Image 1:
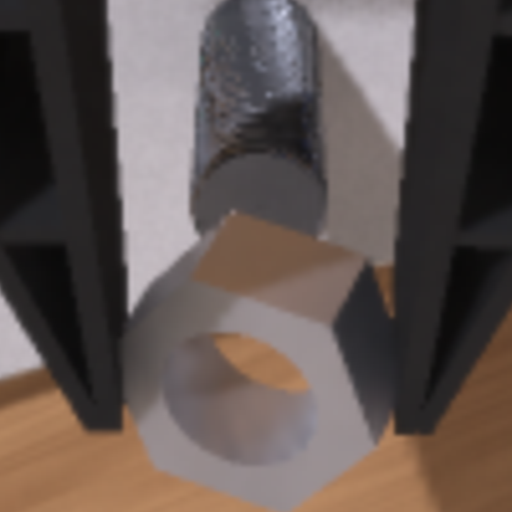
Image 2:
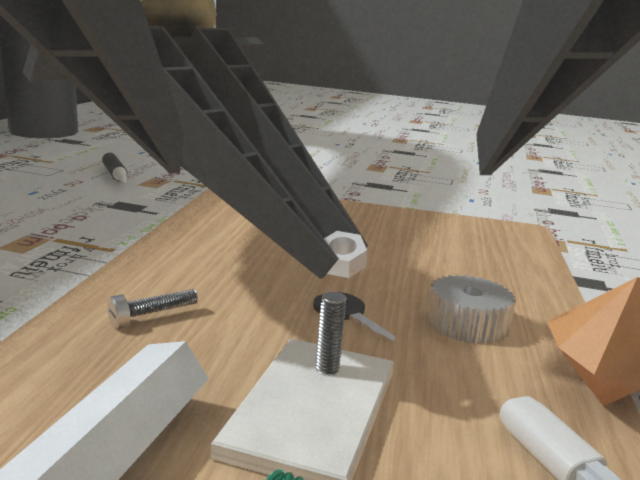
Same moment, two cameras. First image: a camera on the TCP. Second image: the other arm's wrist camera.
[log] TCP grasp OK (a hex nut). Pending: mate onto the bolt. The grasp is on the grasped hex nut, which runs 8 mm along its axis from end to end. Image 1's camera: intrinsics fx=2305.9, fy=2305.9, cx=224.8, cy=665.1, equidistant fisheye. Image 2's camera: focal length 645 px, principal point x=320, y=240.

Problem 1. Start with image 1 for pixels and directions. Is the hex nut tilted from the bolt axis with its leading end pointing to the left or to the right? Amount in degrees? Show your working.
Leading end at x=280, y=326
10 mm back along its center line: x=230, y=413
If it were straight, that would be at x=281, y=403
The difference has a component of 50.5 px to the left
At about 15.97 px/mm, that's 50.5 / 15.97 = 3.2 mm
Its tail end leans asin(3.2 / 10) = 19° that way, so its leading end points to the right
Final answer: Right, 19°
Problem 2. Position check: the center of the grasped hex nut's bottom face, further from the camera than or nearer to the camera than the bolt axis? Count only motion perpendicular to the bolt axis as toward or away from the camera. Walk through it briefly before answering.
Image 1: leading end at x=280, y=326, bolt at x=258, y=211
Image 2: leading end at x=342, y=262, bolt at x=334, y=296
Let g be the gap along the axis, d the offset away from image 1's camera, and s the offset to the right in image 1
s ≈ 1.5 mm
In image 1 it looks 7.6 mm out along the axis: 0.44 g + 0.9 d - 0.01 s = 7.6
In image 2 it looks 13.2 mm out along the axis: 0.91 g - 0.23 d + 0.36 s = 13.2
Solving: g = 14.3 mm, d = 1.5 mm
Final answer: Further
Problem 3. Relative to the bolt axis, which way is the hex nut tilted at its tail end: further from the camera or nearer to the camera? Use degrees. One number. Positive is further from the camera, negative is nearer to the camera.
7
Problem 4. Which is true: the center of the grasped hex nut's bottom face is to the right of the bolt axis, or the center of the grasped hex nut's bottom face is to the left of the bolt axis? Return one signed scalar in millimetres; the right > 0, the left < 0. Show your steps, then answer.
Leading end at x=280, y=326, bolt at x=258, y=211
Gap along the axis ≈ 14.3 mm
Pushed straight on, it lands at x=279, y=230
Its miss has a component of 21.1 px to the right
Scale that way ≈ 14.05 px/mm
Offset = 21.1 / 14.05 = 1.5 mm
Final answer: 1.5
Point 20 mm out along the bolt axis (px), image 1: x=257, y=349
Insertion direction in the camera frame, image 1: [0.02, -0.61, 0.80]
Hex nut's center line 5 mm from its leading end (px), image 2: x=342, y=252
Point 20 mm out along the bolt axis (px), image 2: x=338, y=248
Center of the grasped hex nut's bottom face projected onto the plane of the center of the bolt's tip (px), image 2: x=339, y=296
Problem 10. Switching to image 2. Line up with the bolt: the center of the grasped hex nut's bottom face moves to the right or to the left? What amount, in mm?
Left, 2.1 mm
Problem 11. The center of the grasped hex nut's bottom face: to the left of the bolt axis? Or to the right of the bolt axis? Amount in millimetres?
Right, 2.1 mm
